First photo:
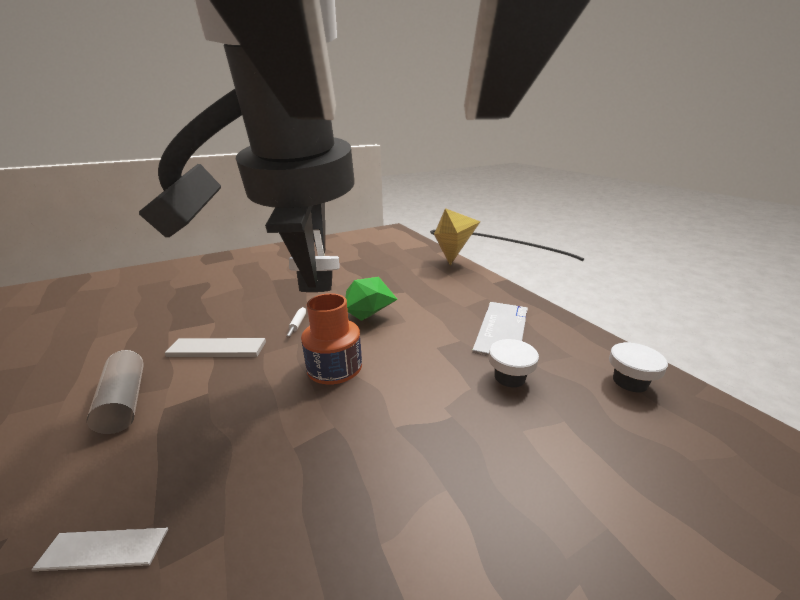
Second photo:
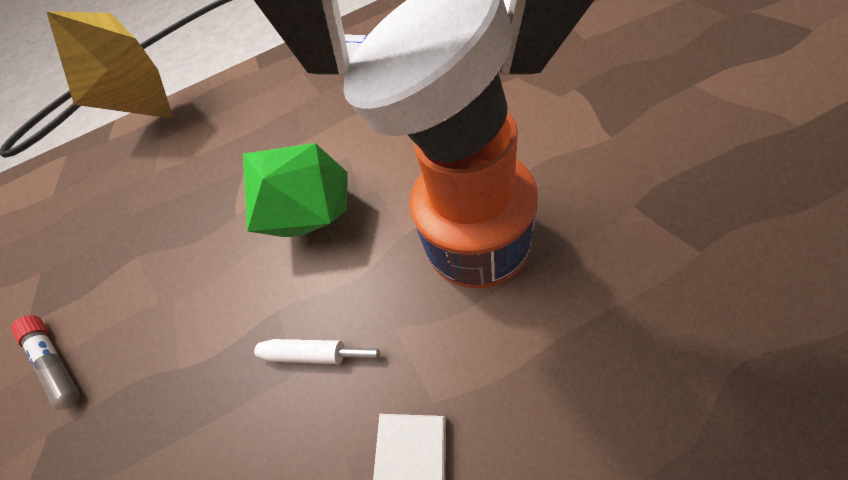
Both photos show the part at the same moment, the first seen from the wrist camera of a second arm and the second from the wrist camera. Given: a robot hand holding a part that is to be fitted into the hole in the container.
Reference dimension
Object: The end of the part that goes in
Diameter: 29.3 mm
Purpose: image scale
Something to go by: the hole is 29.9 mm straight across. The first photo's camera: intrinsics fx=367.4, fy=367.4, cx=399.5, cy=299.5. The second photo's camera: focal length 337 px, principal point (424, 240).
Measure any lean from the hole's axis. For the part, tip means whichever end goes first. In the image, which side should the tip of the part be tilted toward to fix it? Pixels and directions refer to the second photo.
Left
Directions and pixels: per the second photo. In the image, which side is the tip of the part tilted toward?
Right
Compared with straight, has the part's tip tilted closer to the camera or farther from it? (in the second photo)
Closer to the camera.
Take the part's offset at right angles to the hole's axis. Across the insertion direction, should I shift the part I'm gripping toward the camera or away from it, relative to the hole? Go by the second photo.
I should shift it away from the camera.
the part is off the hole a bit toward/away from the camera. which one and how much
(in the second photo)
toward, 8.3 mm
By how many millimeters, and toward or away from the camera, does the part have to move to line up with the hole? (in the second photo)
8.3 mm away from the camera.
